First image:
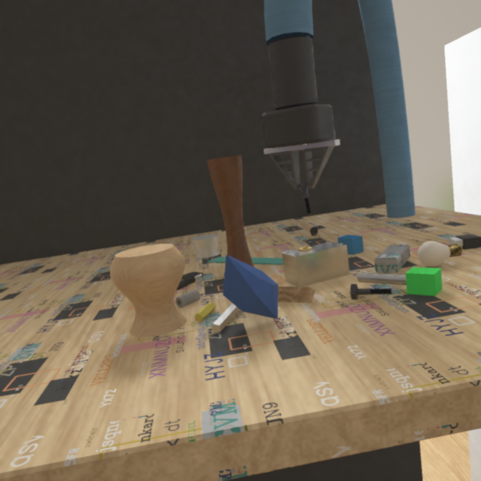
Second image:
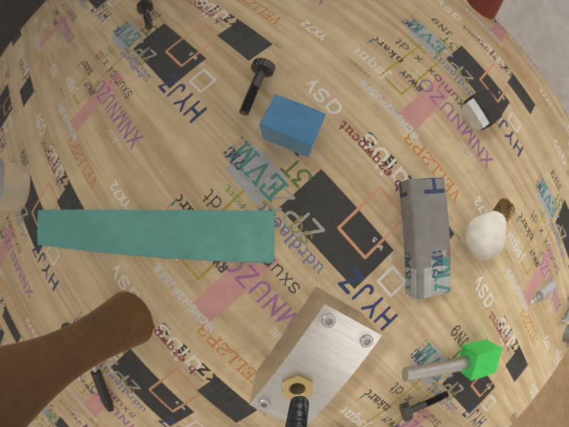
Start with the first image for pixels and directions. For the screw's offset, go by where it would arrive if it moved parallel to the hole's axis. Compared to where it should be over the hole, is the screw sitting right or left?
right
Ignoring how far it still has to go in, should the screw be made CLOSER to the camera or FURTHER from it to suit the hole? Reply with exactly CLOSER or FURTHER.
CLOSER
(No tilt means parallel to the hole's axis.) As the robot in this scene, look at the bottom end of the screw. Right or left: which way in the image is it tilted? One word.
right
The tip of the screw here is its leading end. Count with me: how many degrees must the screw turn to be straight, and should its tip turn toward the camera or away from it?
7 degrees, away from the camera.
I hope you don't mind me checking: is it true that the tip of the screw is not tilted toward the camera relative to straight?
No
